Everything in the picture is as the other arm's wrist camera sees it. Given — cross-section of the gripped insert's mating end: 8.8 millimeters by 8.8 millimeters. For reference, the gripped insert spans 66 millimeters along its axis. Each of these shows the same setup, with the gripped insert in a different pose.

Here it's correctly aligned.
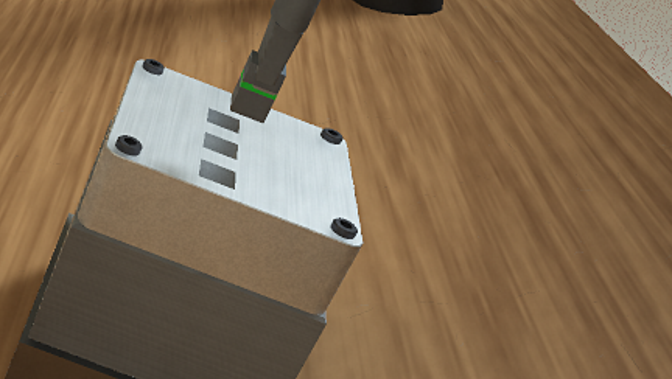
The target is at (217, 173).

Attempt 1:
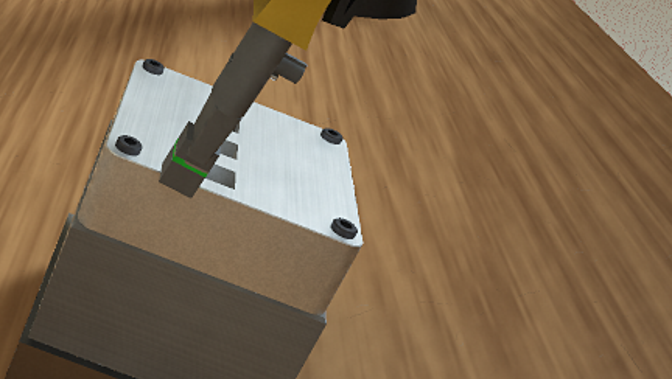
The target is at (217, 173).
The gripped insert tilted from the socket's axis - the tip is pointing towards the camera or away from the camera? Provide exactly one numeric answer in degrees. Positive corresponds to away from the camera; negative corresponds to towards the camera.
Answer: 1.2
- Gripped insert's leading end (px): (176, 181)
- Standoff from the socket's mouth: 1 mm

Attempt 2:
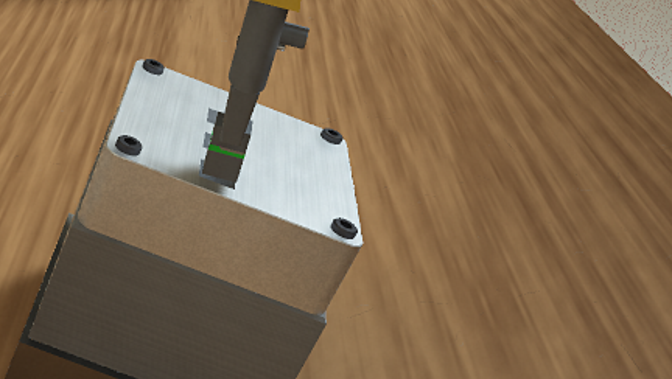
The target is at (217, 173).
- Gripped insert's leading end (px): (220, 170)
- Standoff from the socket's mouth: 3 mm

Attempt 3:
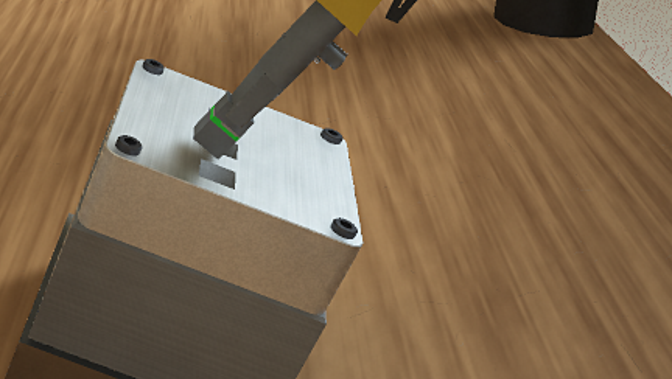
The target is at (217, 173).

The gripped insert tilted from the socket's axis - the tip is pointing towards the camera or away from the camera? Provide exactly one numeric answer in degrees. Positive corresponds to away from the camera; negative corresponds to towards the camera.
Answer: -8.7
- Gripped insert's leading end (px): (205, 143)
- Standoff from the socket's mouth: 3 mm

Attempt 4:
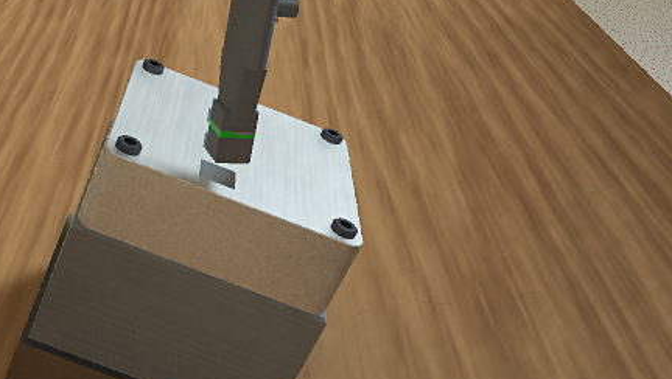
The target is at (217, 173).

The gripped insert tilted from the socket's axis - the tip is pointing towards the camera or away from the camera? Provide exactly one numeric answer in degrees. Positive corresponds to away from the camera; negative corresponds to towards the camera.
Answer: -3.1
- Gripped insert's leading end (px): (226, 156)
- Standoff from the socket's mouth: 7 mm

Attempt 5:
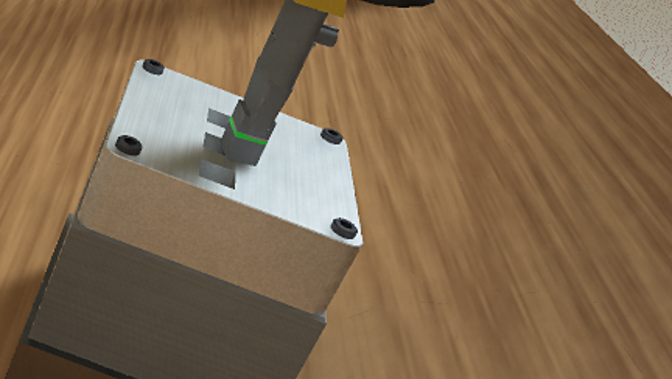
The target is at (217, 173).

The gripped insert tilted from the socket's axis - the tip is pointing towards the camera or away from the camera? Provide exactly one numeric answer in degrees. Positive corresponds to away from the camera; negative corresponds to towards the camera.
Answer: 0.0
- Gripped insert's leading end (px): (237, 154)
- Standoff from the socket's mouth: 1 mm

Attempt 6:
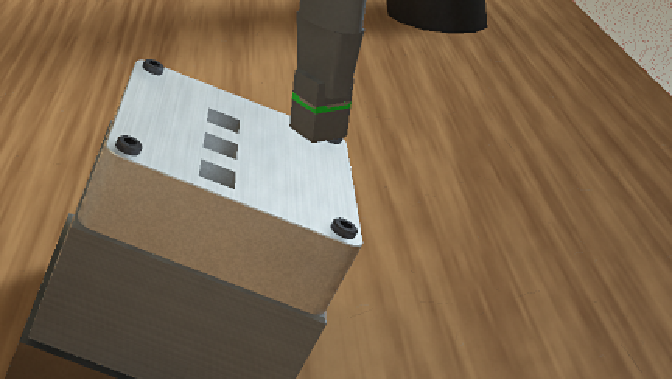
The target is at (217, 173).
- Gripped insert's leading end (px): (317, 132)
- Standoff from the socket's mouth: 31 mm

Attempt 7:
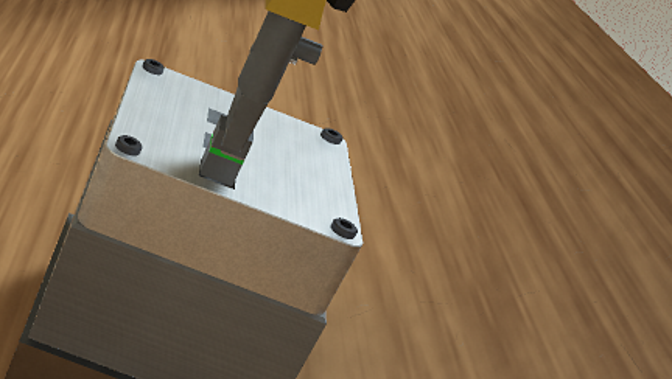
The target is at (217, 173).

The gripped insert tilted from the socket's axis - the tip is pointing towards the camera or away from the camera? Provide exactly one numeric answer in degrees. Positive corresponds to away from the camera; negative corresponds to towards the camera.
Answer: 0.1
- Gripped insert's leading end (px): (216, 172)
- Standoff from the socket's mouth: 0 mm
